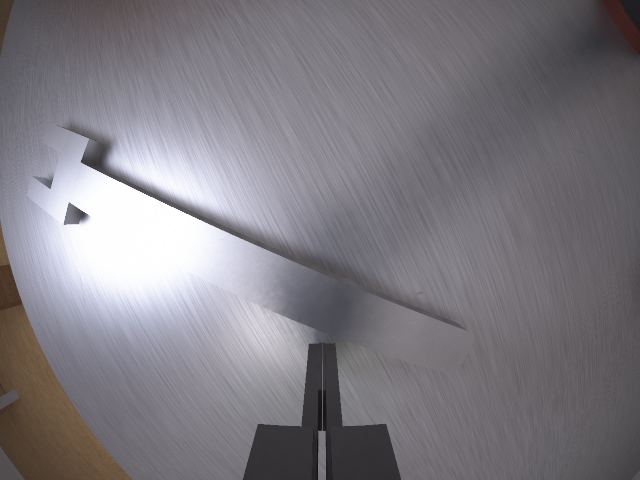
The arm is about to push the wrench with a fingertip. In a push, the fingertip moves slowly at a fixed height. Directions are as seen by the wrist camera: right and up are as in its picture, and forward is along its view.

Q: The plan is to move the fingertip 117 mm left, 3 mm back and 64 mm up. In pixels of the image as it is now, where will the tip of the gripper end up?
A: (93, 218)

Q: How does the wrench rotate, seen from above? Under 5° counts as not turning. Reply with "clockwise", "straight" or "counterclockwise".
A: straight

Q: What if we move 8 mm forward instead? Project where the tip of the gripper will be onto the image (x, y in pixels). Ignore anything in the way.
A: (321, 355)

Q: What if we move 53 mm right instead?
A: (438, 354)
